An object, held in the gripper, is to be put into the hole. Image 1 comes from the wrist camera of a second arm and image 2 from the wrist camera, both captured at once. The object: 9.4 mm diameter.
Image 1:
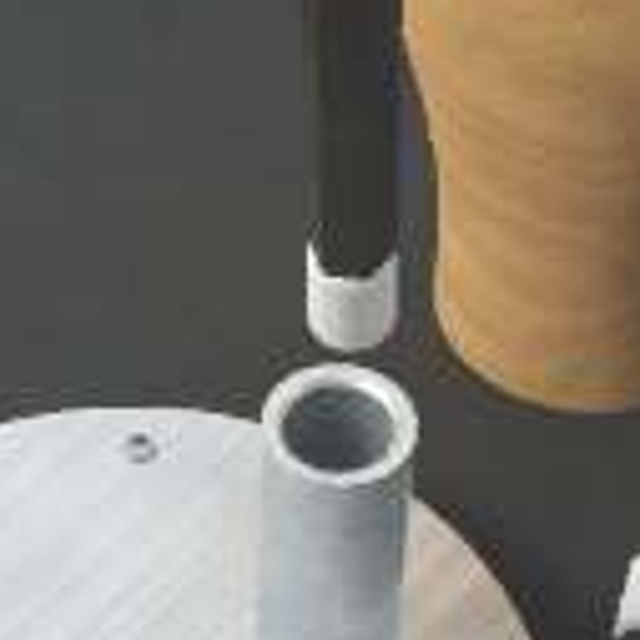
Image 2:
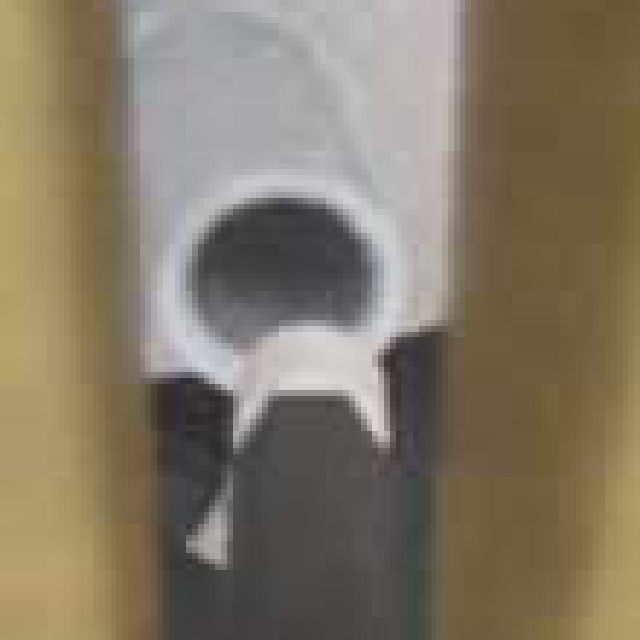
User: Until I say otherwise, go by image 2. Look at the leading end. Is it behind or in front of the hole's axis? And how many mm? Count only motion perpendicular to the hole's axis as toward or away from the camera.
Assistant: Behind, 0.6 mm
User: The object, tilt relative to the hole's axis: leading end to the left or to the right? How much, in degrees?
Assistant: Right, 5 deg
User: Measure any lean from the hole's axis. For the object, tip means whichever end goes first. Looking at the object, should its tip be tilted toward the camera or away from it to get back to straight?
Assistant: toward
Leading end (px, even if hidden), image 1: (351, 319)
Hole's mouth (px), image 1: (338, 424)
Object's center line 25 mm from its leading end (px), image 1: (351, 182)
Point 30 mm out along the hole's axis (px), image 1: (349, 242)
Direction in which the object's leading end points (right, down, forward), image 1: [0.07, 0.49, 0.87]
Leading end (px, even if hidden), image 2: (310, 387)
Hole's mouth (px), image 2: (282, 285)
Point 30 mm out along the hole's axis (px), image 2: (337, 447)
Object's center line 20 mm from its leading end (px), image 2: (310, 485)
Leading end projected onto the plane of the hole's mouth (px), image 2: (279, 294)
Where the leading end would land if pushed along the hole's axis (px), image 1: (345, 423)
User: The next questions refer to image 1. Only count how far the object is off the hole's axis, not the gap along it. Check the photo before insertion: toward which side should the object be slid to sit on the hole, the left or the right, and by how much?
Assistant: The left, 0.8 mm
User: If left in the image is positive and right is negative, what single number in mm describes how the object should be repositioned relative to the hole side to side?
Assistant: +0.8 mm
